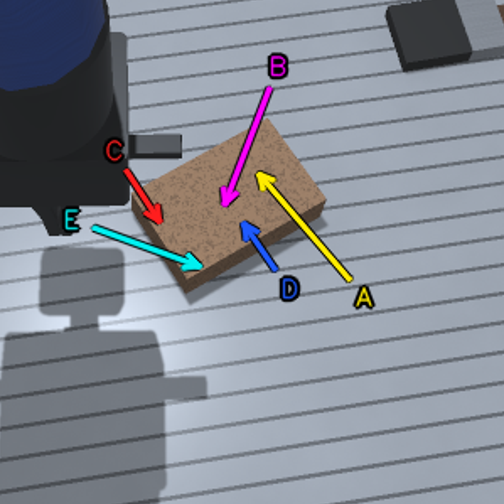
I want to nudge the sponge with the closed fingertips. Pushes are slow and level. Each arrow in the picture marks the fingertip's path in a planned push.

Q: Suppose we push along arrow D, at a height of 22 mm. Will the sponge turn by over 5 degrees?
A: No
